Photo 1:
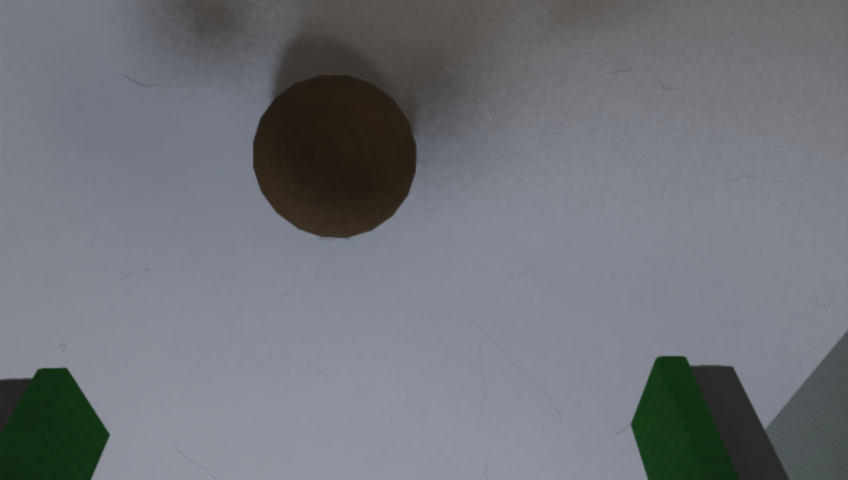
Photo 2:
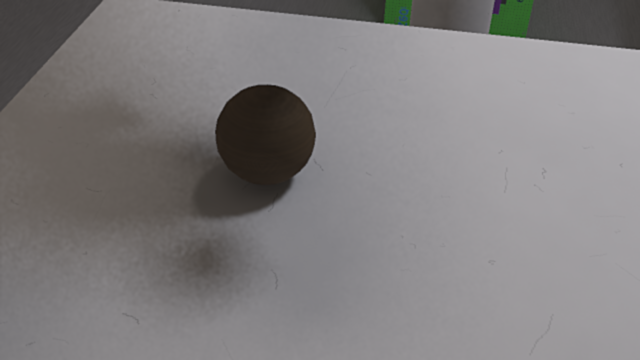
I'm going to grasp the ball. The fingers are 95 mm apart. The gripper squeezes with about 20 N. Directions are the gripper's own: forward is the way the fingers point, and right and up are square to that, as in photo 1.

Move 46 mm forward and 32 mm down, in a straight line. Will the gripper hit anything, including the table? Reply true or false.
false

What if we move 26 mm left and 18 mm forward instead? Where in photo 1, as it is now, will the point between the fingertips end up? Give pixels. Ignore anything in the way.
(240, 320)

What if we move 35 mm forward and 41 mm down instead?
(386, 373)

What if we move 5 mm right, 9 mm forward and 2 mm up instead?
(394, 351)

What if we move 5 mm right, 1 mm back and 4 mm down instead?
(398, 416)
